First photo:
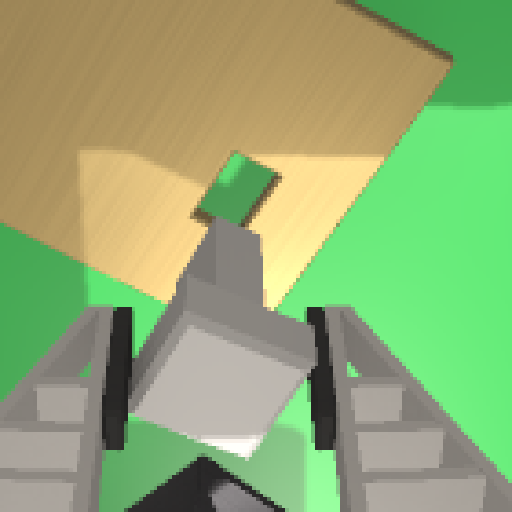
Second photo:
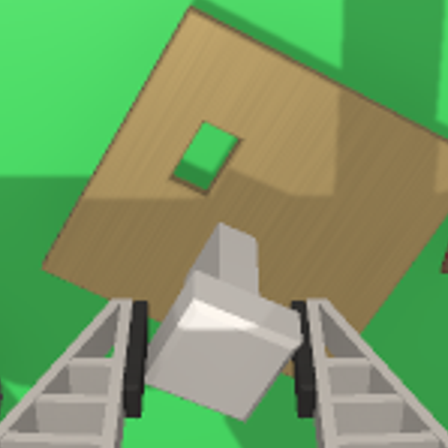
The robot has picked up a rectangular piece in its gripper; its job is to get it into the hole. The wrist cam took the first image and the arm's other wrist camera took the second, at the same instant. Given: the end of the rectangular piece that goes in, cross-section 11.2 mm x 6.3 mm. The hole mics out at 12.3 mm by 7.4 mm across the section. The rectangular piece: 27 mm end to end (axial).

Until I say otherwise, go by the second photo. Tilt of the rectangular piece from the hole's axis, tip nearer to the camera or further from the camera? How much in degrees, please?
1° nearer
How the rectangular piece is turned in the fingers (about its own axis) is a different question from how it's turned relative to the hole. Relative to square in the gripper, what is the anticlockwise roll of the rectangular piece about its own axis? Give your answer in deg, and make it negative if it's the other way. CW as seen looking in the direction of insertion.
-27
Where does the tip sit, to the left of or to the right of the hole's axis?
right
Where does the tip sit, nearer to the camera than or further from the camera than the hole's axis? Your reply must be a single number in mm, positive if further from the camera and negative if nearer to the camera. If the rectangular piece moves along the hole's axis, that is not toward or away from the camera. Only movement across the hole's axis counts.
5.1
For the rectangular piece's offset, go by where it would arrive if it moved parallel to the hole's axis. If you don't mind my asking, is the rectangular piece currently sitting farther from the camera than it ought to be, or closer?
farther
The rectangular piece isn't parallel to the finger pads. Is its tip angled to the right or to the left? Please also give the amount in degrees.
0°
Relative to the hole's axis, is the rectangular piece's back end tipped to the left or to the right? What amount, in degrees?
3° left
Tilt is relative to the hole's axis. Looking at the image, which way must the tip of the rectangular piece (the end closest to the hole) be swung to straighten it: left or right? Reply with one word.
left
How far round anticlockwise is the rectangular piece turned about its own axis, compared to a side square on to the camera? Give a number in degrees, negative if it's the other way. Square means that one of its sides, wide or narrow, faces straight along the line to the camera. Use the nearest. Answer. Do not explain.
-27
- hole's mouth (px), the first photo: (235, 196)
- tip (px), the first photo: (218, 259)
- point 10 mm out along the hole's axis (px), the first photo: (233, 235)
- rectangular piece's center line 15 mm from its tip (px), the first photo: (218, 330)
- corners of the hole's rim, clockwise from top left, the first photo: (234, 153), (280, 176), (236, 238), (192, 216)
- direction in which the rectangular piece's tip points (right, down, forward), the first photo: [0.00, -0.37, 0.93]
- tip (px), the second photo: (220, 257)
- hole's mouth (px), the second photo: (205, 161)
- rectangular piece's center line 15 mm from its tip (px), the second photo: (220, 316)
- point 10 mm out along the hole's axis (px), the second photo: (207, 188)
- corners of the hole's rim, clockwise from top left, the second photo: (204, 122), (242, 141), (206, 198), (169, 180)
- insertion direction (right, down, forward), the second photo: [-0.04, -0.35, 0.94]
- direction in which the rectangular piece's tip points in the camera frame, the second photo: [0.00, -0.37, 0.93]
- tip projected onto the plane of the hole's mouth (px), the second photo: (214, 187)
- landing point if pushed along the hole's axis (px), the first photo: (225, 166)
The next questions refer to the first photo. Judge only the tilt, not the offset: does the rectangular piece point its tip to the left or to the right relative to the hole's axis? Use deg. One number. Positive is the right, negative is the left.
-2
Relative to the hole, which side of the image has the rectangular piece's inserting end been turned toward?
Left
